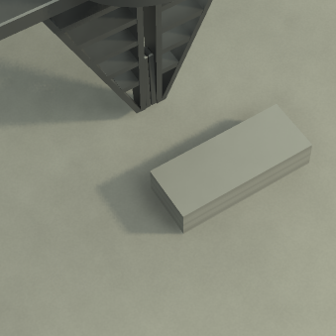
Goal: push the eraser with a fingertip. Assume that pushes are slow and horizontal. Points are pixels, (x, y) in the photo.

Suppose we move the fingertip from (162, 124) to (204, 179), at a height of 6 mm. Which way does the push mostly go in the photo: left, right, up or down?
down

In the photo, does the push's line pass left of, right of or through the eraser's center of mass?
Left of it

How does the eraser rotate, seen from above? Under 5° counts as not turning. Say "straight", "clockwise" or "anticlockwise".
anticlockwise
